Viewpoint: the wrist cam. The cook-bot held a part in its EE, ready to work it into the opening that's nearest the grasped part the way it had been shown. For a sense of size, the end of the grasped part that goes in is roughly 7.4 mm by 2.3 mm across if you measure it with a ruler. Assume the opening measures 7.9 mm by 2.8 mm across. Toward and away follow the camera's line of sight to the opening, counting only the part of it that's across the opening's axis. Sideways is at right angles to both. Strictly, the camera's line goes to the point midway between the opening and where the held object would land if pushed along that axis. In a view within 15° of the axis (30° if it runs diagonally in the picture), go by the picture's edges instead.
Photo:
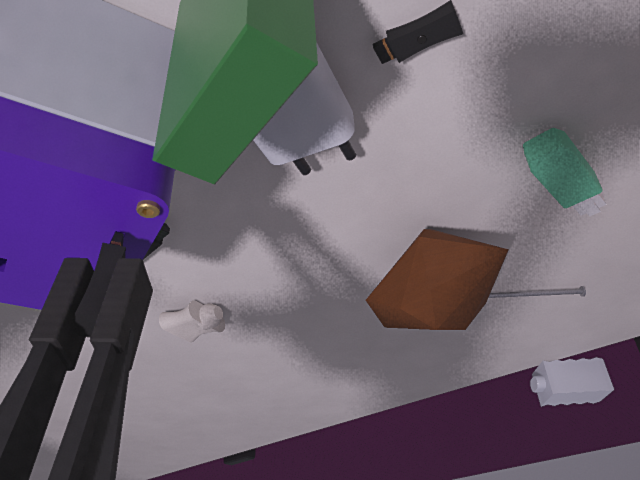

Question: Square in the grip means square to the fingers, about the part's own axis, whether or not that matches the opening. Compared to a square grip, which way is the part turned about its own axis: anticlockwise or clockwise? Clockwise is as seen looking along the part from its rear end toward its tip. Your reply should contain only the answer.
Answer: Clockwise
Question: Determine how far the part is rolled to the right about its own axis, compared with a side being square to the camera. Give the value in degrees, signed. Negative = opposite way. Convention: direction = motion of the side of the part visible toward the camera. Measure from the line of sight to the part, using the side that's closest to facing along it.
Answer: -10
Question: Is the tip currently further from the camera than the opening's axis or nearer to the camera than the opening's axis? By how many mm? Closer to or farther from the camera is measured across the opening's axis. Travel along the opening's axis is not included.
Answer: Nearer, 2.0 mm
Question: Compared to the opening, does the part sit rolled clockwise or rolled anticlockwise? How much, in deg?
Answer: Anticlockwise, 13 degrees
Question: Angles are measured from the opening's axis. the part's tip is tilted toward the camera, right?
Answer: no
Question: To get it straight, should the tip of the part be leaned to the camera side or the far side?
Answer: Lean it 7° to the camera side.
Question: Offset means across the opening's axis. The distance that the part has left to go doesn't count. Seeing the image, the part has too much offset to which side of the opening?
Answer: The right
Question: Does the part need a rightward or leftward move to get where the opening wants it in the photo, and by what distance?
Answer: Leftward, 0.6 mm
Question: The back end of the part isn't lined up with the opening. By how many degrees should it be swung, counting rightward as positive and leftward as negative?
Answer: +6°
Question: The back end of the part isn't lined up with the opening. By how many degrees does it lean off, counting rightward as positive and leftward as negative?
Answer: -6°
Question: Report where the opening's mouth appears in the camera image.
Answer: [117, 239]
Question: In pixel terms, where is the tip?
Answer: [119, 241]
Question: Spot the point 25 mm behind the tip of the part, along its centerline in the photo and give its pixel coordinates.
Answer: [91, 317]
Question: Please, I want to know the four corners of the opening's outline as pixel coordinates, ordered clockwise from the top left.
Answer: [115, 230], [125, 233], [118, 248], [108, 245]
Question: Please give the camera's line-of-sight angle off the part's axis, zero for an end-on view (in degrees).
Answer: 50 degrees
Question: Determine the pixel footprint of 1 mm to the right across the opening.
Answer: 3.9
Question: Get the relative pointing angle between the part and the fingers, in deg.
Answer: 0 degrees
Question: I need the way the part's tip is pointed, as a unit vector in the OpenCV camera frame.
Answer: [0.00, -0.72, 0.70]
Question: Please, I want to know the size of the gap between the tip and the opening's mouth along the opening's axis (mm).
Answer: 1.7 mm
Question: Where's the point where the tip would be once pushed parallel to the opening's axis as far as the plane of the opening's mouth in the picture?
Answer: [120, 236]
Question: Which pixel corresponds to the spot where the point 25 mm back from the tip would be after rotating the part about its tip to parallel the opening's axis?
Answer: [102, 325]
